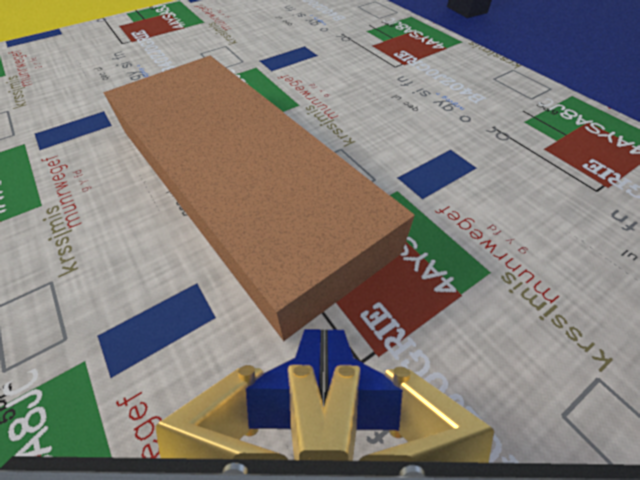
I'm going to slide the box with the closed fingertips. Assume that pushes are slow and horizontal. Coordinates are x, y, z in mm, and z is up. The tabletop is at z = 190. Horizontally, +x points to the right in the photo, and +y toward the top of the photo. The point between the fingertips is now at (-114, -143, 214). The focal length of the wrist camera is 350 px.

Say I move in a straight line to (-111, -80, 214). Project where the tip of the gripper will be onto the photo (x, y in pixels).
(330, 211)

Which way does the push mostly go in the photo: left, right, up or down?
up

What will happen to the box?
It slides, and turns counterclockwise by about 10° (seen from above).

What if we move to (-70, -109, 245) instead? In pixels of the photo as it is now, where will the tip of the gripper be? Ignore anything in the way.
(452, 216)

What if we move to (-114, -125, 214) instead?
(323, 299)
